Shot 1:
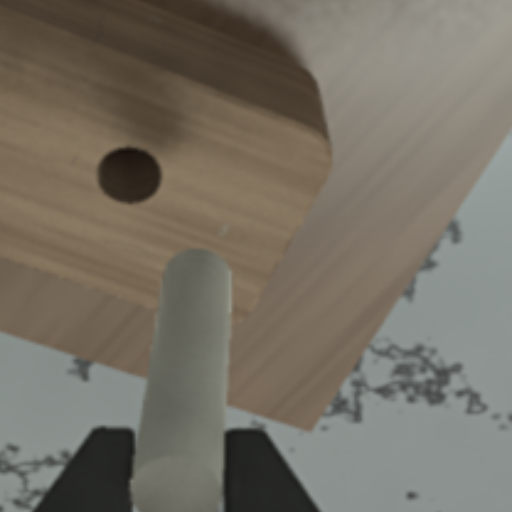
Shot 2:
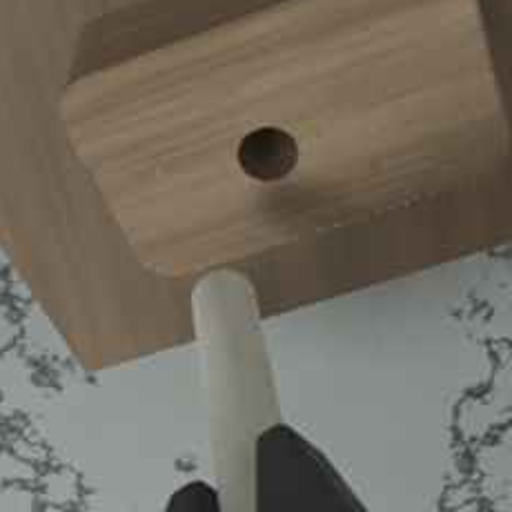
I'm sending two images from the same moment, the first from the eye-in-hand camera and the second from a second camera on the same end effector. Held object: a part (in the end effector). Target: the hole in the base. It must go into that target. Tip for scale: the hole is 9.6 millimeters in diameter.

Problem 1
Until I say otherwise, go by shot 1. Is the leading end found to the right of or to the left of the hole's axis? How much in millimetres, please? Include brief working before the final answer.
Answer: Leading end at (197, 275), hole at (129, 175)
Gap along the axis ≈ 25.3 mm
Pushed straight in, it lands at (197, 176)
Its miss has a component of 68.0 px to the right
Scale that way ≈ 6.8 px/mm
Offset = 68.0 / 6.8 = 10.0 mm
Final answer: 10.0 mm right

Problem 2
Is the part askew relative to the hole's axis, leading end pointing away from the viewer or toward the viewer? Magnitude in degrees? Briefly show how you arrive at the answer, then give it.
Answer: If it were straight, the part would be seen about 35° from end-on
It's seen about 30° from end-on
Its tail end leans 35 - 30 = 5° toward the viewer, so its leading end points away from the viewer
Final answer: 5° away

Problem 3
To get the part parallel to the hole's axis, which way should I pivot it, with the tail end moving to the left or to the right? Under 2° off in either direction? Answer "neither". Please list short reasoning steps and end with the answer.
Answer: Leading end at (197, 275)
30 mm back along its center line: (183, 414)
If it were straight, that would be at (198, 437)
The difference has a component of 16.2 px to the left
At about 9.38 px/mm, that's 16.2 / 9.38 = 1.7 mm
Its tail end leans asin(1.7 / 30) = 3° that way, so its leading end points to the right
Final answer: right
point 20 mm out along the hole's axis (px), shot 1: (122, 252)
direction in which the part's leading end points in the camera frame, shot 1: [0.06, -0.49, 0.87]
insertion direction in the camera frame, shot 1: [0.01, -0.58, 0.82]
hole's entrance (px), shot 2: (268, 154)
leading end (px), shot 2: (222, 292)
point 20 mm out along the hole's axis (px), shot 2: (273, 229)
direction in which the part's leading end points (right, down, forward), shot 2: [-0.13, -0.66, 0.74]
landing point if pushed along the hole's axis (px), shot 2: (222, 192)

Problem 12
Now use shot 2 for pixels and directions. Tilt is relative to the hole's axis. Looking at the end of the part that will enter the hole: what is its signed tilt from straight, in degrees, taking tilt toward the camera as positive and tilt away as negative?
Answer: 2°

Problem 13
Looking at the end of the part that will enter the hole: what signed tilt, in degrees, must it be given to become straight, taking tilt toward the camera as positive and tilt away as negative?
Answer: -2°

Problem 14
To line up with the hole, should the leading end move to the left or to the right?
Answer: right

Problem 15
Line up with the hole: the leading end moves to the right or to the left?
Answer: right
